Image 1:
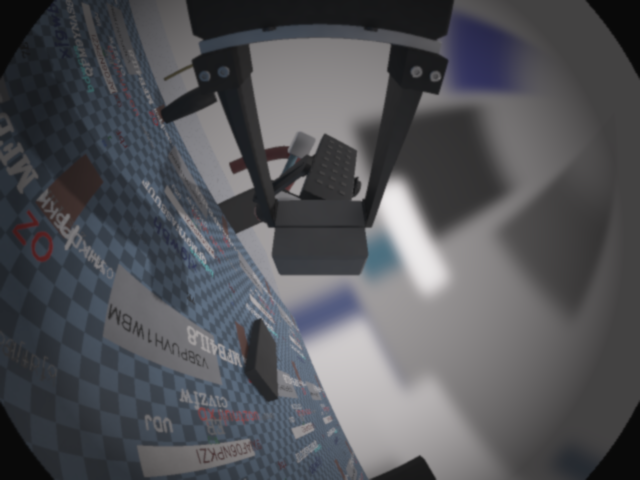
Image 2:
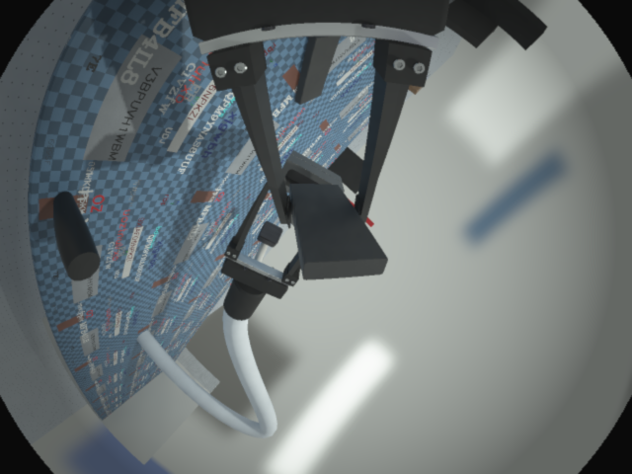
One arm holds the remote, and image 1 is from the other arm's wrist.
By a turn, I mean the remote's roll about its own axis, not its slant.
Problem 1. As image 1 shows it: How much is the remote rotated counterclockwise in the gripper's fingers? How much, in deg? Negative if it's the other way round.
+7
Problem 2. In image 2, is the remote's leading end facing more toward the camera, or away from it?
away
